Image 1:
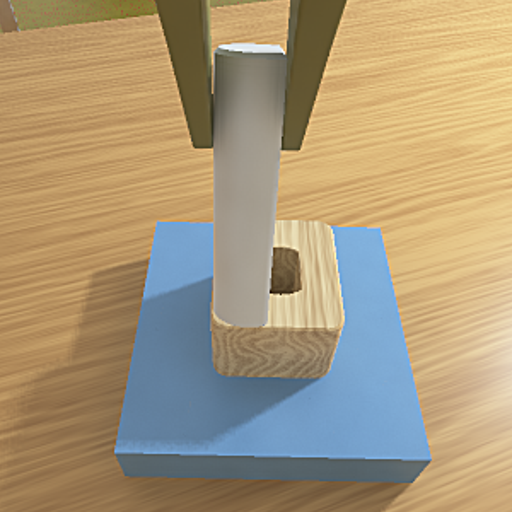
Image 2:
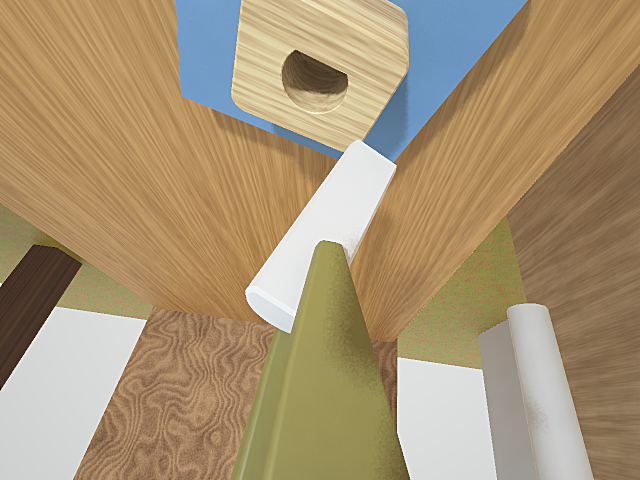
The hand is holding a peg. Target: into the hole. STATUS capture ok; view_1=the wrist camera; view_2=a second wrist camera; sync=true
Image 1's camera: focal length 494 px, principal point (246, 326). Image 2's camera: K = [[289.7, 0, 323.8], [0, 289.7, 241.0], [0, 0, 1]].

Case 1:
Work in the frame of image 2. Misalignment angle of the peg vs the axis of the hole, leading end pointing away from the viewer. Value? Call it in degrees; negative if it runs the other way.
+5.9
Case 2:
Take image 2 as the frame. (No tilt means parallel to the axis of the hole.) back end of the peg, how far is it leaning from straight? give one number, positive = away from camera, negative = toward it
-5.9°
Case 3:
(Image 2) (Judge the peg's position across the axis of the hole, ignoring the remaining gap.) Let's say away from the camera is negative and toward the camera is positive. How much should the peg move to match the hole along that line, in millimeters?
+23.0 mm
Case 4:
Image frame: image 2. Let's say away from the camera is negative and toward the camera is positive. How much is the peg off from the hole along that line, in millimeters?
-23.0 mm
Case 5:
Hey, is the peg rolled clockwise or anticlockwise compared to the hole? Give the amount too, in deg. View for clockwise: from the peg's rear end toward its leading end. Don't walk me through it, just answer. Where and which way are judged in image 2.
0.0°
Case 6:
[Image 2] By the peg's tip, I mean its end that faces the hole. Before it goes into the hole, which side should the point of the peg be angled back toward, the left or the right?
It should be angled back toward the left.
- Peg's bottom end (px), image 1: (246, 310)
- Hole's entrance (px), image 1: (279, 269)
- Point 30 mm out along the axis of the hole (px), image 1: (286, 213)
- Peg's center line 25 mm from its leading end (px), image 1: (250, 246)
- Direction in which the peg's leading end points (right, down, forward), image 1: [-0.04, 0.82, 0.57]
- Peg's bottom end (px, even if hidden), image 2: (370, 161)
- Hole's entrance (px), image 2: (314, 83)
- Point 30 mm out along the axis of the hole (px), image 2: (301, 129)
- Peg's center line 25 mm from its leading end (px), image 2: (350, 195)
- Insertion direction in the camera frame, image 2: [0.14, -0.84, 0.52]
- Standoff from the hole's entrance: 14.7 mm
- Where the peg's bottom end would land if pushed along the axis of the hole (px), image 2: (372, 140)
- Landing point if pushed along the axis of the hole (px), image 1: (245, 334)
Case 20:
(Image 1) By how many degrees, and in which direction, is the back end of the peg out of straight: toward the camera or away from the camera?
18.1°, away from the camera
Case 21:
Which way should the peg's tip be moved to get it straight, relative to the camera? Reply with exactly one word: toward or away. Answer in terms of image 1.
away
